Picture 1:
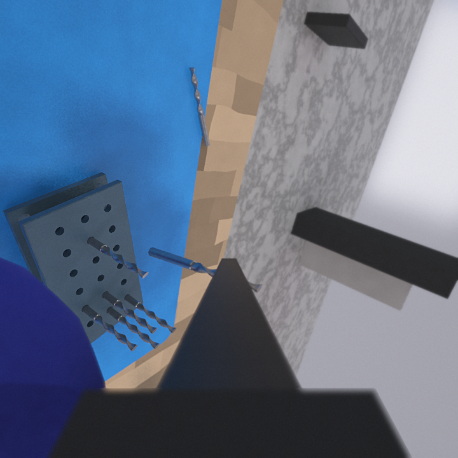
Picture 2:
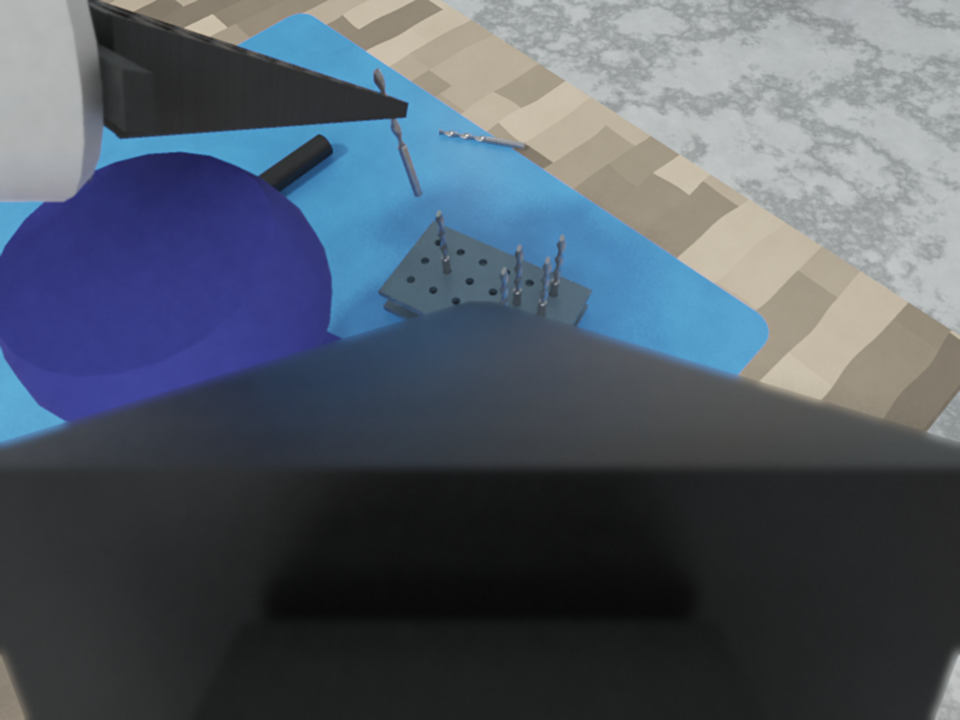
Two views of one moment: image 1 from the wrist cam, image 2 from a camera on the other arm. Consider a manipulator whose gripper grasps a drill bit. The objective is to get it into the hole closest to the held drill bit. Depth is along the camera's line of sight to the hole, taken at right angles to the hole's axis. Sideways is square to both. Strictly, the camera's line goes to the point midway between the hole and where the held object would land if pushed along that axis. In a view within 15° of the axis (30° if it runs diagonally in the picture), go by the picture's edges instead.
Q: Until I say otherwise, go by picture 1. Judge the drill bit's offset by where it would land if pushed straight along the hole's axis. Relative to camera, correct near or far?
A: Near
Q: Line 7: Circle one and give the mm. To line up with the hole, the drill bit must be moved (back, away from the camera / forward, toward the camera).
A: Forward, toward the camera, 2.6 mm
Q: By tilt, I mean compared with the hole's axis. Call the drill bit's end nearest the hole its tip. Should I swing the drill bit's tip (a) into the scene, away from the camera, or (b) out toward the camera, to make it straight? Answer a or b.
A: b
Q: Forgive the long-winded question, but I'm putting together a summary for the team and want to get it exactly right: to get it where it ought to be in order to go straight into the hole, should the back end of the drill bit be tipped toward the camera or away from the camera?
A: Away
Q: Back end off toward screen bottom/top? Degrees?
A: Toward screen top, 8°
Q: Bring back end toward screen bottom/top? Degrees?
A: Toward screen bottom, 8°
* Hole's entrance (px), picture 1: [85, 219]
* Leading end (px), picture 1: [151, 251]
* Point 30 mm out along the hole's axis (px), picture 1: [127, 244]
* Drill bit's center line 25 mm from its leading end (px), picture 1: [197, 267]
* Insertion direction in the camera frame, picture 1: [-0.80, -0.36, 0.48]
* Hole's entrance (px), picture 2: [425, 260]
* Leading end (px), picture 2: [418, 194]
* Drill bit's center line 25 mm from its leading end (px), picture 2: [400, 141]
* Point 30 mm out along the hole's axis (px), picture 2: [416, 217]
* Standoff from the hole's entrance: 40.4 mm
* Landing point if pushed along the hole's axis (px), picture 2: [430, 256]
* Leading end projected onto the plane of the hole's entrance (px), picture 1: [91, 217]
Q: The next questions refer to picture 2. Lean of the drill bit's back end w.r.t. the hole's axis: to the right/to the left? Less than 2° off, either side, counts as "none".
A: Left
